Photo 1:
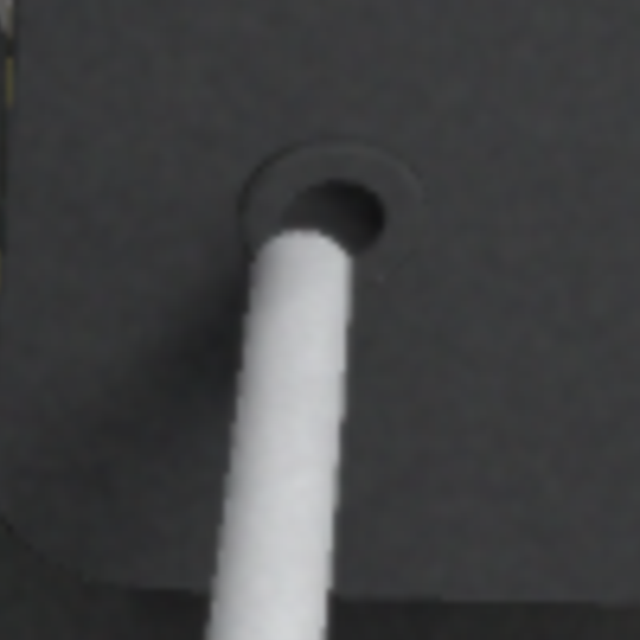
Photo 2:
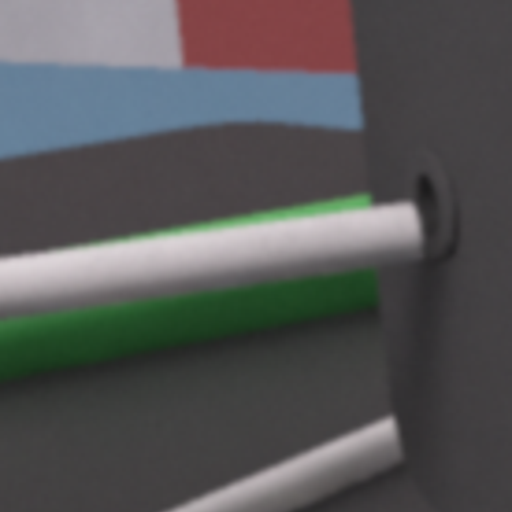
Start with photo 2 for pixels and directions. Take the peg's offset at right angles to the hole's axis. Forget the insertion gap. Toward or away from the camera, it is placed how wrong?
Too far away from the camera

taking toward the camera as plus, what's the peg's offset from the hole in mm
-1.8 mm

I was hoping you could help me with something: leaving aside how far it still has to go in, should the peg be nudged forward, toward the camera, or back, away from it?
forward

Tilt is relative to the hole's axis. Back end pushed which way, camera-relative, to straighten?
Toward the camera.

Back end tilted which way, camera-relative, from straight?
Away from the camera.

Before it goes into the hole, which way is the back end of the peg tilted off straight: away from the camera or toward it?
The back end is tilted 6° away from the camera.

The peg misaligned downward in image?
Yes
